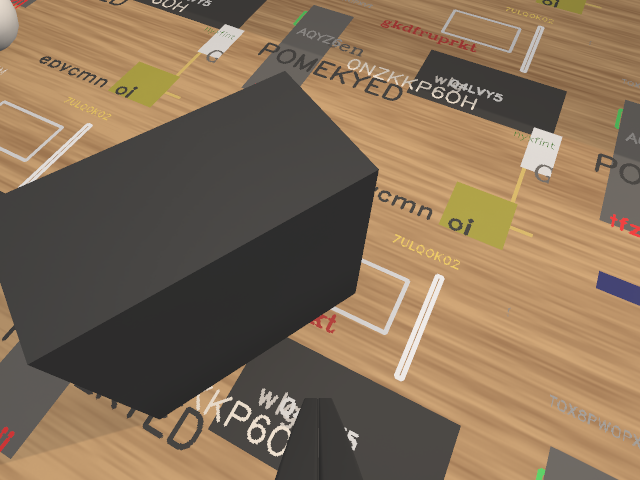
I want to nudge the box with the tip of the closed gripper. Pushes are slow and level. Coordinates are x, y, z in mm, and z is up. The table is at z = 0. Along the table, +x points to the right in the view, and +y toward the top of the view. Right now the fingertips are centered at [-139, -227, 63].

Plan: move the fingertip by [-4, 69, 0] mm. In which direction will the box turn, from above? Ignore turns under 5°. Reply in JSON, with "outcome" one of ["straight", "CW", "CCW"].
{"outcome": "CCW"}

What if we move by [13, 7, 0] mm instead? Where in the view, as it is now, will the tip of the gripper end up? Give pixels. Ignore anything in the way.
[366, 390]

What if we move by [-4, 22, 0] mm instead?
[304, 336]

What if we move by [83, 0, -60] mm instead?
[530, 439]

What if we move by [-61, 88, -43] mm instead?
[185, 224]
